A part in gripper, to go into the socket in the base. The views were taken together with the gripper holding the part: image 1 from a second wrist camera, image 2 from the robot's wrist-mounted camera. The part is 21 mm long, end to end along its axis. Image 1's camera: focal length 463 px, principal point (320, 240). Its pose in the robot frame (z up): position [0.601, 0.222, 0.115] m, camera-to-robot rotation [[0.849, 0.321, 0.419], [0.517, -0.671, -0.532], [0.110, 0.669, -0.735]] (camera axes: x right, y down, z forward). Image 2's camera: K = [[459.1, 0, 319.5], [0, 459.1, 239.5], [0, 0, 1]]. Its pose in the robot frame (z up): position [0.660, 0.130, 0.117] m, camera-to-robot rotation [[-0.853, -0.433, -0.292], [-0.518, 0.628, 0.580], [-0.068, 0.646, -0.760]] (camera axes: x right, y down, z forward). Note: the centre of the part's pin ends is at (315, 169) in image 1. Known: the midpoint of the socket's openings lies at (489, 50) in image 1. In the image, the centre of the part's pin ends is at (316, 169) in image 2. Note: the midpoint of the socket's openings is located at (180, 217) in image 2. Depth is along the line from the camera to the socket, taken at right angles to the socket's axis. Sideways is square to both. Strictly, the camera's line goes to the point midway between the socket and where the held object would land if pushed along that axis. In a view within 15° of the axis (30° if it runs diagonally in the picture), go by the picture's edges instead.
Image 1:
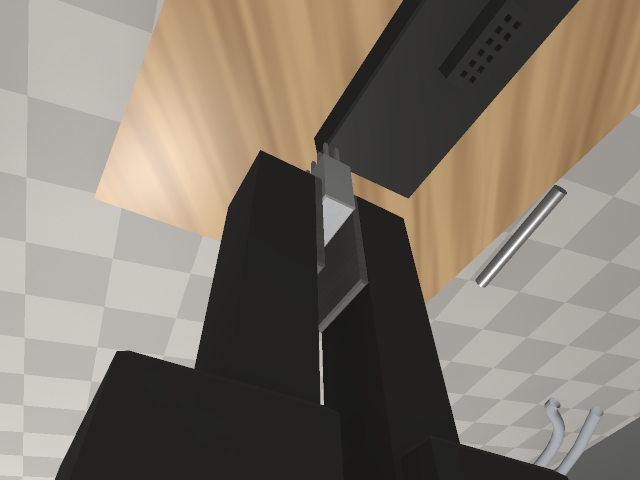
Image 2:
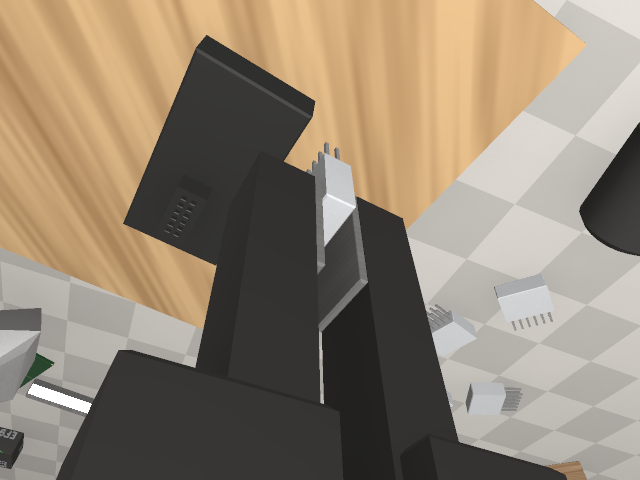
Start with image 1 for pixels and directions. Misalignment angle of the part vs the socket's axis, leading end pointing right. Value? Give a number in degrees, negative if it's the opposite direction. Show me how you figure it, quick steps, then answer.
Leading end at (315, 169)
10 mm back along its center line: (316, 196)
If it were straight, that would be at (320, 197)
The difference has a component of 3.3 px left
At about 4.85 px/mm, that's 3.3 / 4.85 = 0.7 mm
Its back end leans asin(0.7 / 10) = 4° that way, so its leading end points right
Answer: 4
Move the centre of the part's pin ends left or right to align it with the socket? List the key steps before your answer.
Leading end at (315, 169), socket at (489, 50)
Gap along the axis ≈ 7.9 mm
Pushed straight in, it lands at (312, 150)
Its miss has a component of 203.6 px left
Scale that way ≈ 4.79 px/mm
Offset = 203.6 / 4.79 = 42.5 mm
Answer: Right
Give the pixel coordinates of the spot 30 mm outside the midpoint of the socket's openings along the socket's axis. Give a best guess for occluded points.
(562, 120)
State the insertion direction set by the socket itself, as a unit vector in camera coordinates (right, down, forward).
[-0.11, -0.67, 0.74]
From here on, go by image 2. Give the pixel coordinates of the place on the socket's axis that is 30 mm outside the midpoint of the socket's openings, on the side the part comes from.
(138, 301)
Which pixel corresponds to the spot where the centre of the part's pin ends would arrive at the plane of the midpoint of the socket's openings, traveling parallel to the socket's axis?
(318, 150)
